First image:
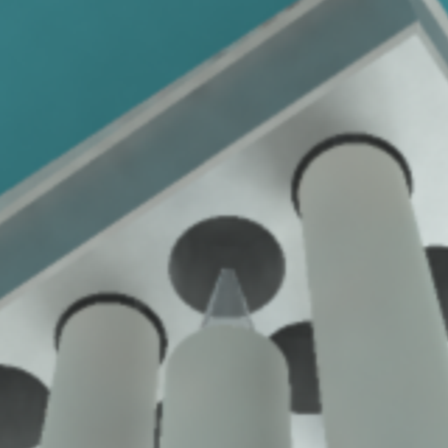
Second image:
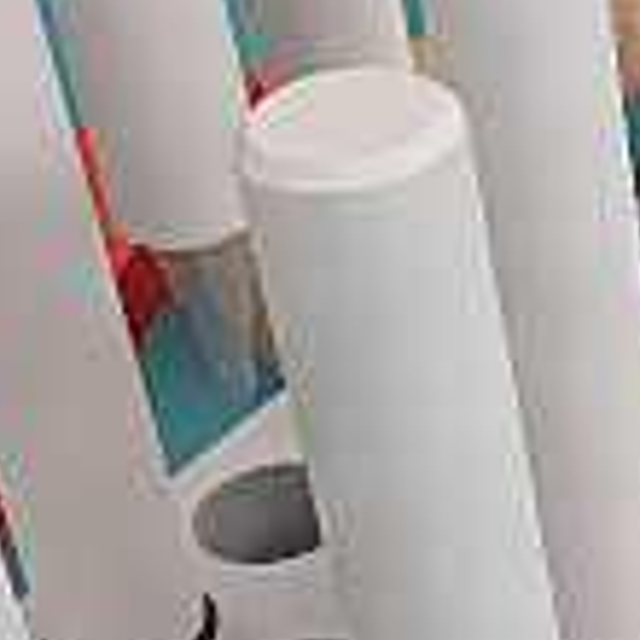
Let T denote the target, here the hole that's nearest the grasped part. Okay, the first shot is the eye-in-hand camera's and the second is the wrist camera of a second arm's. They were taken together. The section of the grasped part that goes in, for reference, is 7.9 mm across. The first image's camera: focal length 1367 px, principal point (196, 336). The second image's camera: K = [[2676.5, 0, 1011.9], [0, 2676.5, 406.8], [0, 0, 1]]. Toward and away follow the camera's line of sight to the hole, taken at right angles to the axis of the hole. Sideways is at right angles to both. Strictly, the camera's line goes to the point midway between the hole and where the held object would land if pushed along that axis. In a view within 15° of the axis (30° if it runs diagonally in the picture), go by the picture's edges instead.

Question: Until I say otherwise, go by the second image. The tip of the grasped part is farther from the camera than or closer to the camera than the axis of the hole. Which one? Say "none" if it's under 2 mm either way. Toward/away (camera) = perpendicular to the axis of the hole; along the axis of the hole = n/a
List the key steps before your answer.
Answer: The second image: leading end at (242, 399), hole at (275, 511)
The first image: leading end at (227, 274), hole at (227, 268)
Let g be the gap along the axis, d the offset away from the second image's camera, and s the offset to the right in the second image
s ≈ -0.3 mm
In the second image it looks 9.5 mm out along the axis: 0.81 g + 0.59 d = 9.5
In the first image it looks 0.7 mm out along the axis: 0.48 g - 0.87 d + 0.09 s = 0.7
Solving: g = 8.8 mm, d = 4.0 mm
Answer: farther
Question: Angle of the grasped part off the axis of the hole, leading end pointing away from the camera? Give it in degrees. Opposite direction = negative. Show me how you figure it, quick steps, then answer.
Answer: If it were straight, the grasped part would be seen about 56° from end-on
It's seen about 54° from end-on
Its tail end leans 56 - 54 = 2° closer to the camera, so its leading end points farther from the camera
Answer: 2
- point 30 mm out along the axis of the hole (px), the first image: (228, 420)
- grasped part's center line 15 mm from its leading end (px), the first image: (227, 353)
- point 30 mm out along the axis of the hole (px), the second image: (196, 197)
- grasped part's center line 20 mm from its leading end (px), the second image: (188, 191)
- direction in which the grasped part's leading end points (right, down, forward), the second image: [0.03, 0.79, 0.62]
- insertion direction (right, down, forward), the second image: [0.04, 0.81, 0.59]
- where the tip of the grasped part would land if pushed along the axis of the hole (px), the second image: (264, 485)
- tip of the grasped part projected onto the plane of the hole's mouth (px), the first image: (227, 236)
